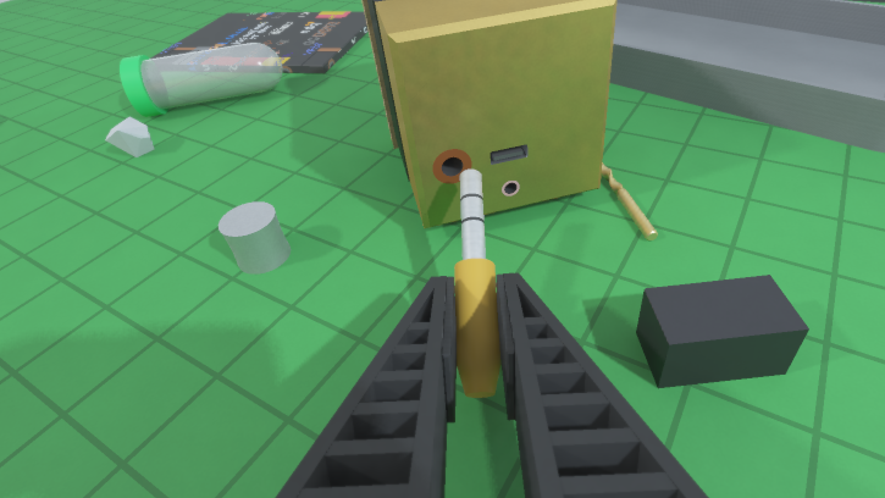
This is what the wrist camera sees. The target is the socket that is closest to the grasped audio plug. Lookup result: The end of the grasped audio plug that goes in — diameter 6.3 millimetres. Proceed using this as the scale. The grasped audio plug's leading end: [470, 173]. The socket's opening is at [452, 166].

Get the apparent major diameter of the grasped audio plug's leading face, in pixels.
15 px
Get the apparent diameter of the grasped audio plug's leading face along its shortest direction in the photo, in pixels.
9 px
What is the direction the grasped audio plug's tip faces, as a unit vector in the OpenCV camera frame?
[-0.04, -0.88, 0.47]
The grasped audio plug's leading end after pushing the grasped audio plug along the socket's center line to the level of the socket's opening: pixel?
[463, 158]
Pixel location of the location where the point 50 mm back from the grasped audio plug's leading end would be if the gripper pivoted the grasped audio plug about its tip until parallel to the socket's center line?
[526, 292]
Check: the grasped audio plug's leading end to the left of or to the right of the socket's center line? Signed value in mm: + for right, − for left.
+4.2
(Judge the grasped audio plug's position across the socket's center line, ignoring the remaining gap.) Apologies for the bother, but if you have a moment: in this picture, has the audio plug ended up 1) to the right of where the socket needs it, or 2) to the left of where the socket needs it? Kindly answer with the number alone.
1
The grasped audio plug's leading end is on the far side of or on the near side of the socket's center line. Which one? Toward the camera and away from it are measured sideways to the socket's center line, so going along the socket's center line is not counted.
near side
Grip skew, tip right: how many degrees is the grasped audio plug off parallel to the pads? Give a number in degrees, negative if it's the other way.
0.0
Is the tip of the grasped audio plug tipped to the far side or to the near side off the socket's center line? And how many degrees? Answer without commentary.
near side, 18.4 degrees
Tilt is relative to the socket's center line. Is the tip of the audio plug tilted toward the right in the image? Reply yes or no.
yes
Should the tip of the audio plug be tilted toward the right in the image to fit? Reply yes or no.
no
